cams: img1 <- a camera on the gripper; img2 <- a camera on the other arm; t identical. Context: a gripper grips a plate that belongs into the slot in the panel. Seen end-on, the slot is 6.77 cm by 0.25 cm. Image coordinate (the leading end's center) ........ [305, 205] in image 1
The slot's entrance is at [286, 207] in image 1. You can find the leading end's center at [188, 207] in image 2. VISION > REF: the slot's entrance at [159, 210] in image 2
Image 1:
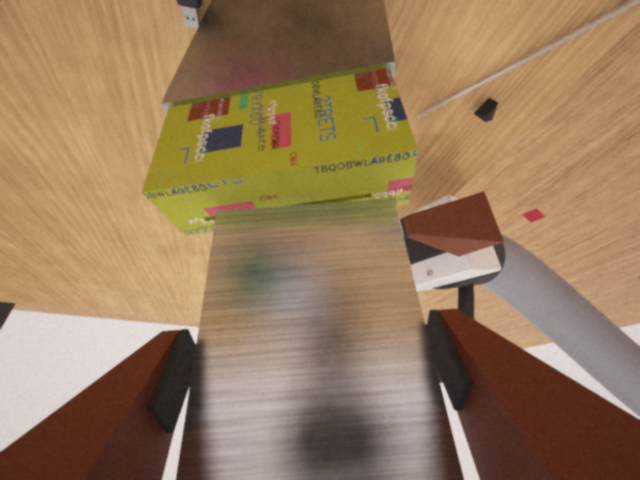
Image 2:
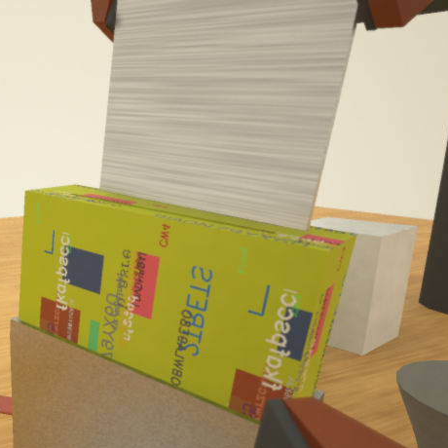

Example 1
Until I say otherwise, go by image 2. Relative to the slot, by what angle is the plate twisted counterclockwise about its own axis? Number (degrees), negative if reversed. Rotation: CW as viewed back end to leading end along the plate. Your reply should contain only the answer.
-5.9
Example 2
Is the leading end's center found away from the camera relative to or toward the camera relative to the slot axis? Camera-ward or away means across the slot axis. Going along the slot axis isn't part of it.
Toward
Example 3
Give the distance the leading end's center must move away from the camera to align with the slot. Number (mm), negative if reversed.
2
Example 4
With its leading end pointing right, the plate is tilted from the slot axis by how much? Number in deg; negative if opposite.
0.1
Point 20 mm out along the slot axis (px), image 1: [286, 251]
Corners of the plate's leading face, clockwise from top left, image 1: [218, 210], [391, 197], [390, 201], [220, 213]
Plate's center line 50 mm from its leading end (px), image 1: [311, 340]
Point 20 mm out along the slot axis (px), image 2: [168, 142]
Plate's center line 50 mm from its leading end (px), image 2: [217, 18]
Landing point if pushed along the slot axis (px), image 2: [187, 214]
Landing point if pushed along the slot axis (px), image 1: [304, 201]
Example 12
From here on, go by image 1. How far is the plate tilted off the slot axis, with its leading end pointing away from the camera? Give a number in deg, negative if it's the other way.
0.2
